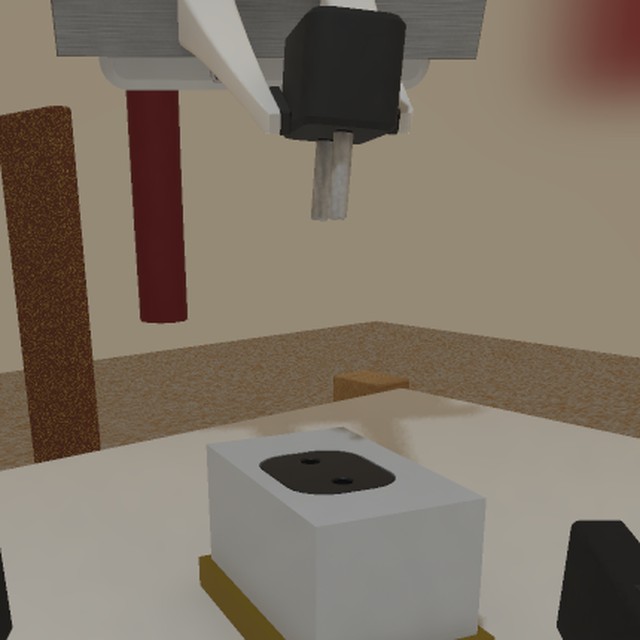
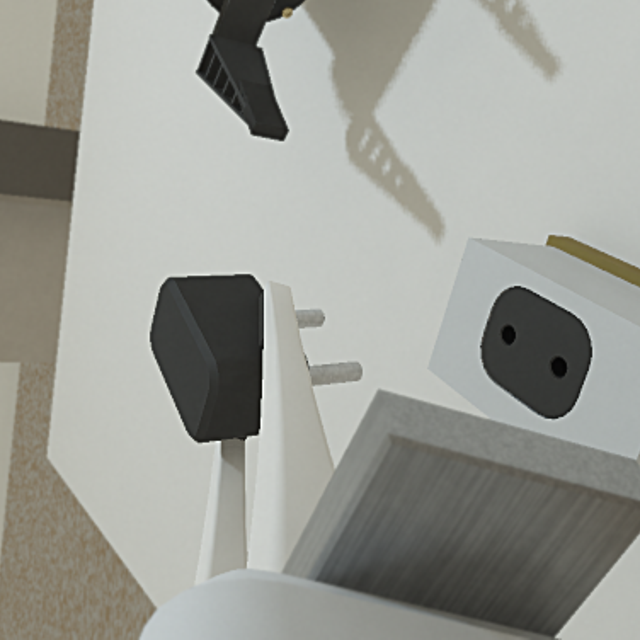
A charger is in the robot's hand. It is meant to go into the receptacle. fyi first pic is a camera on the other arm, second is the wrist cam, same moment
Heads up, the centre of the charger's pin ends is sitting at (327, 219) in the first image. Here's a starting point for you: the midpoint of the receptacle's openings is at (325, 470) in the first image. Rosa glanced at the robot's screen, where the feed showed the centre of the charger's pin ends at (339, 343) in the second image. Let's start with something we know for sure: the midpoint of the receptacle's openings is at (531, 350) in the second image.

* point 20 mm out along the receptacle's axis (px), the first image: (326, 394)
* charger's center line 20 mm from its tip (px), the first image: (334, 127)
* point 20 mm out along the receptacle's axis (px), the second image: (475, 349)
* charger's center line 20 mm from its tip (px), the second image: (263, 349)
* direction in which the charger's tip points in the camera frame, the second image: [0.89, -0.01, 0.45]
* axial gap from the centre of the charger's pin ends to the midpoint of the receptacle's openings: 62 mm
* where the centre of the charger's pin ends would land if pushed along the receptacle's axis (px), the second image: (529, 348)
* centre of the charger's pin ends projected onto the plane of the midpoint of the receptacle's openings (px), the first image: (327, 471)
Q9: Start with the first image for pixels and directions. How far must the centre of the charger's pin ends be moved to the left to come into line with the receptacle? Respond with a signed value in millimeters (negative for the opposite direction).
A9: 0
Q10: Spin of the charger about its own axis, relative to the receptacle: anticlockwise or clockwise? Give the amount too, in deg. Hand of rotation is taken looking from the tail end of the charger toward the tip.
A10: 14 degrees clockwise
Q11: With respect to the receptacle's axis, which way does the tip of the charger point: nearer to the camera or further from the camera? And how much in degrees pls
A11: 3 degrees nearer
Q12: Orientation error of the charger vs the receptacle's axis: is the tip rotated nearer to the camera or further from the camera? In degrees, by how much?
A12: 3 degrees nearer
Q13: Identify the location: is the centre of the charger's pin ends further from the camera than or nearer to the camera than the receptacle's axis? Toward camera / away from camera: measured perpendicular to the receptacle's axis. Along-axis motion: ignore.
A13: nearer
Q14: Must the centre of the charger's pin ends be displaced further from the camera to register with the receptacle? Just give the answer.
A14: yes
